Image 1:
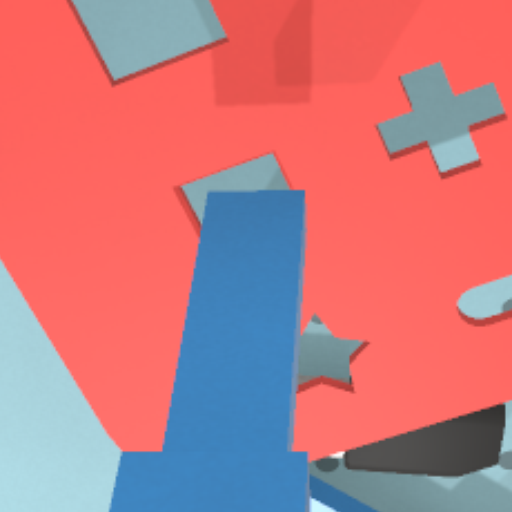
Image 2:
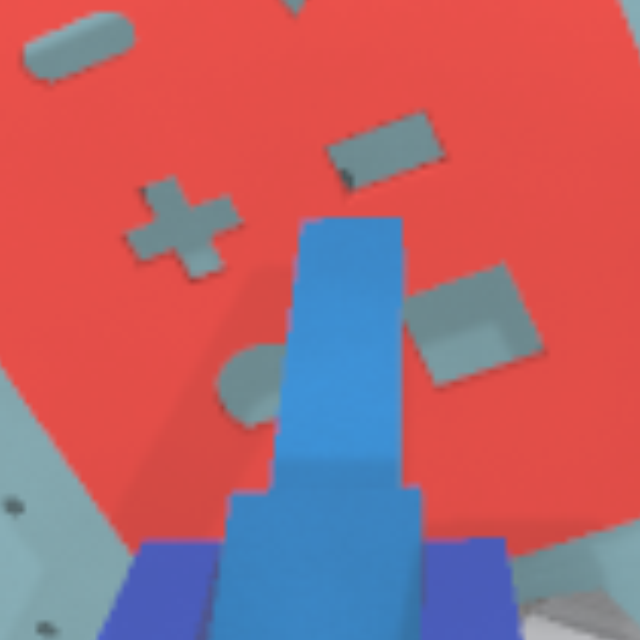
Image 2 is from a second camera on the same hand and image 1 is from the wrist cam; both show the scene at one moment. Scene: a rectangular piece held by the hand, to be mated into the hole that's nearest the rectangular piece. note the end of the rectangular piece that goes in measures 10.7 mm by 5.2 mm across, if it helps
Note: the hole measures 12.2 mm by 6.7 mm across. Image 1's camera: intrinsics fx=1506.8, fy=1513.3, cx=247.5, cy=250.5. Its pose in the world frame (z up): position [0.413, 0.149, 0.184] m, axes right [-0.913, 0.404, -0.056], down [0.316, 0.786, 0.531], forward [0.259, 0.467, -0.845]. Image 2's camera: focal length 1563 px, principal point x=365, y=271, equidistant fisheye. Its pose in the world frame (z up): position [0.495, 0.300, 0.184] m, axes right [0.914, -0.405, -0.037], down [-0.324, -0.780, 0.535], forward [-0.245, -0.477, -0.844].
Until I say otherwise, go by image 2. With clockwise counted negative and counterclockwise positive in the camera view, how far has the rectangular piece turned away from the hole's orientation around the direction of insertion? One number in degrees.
-21°
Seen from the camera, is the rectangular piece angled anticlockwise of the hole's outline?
No
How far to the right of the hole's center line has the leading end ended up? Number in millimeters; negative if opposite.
-2.8
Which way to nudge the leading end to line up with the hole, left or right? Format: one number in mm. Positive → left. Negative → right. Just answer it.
-2.8
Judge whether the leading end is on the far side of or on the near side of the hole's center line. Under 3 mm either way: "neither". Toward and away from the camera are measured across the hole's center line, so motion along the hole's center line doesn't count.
Far side
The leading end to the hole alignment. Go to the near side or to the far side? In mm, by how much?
Near side, 4.5 mm
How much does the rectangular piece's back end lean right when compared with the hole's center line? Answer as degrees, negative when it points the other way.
1
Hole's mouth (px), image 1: x=236, y=195
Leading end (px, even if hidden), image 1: x=257, y=208
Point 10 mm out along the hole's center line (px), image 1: x=230, y=239
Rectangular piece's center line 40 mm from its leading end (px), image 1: x=230, y=437
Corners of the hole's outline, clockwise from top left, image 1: x=177, y=189, x=272, y=154, x=294, y=201, x=201, y=234
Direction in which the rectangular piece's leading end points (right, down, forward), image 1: [0.07, -0.53, 0.85]
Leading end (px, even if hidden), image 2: x=353, y=235
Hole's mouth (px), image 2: x=384, y=156
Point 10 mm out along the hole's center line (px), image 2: x=382, y=200
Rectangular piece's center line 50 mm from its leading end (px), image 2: x=333, y=550
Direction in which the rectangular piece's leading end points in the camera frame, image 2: [0.03, -0.54, 0.84]
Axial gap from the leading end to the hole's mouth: 10.1 mm
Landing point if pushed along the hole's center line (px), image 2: x=357, y=189
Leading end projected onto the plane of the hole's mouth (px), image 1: x=262, y=164
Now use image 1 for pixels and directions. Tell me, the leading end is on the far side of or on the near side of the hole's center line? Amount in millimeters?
Near side, 4.6 mm
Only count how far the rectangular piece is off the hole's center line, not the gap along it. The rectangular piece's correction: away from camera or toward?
Away from the camera.
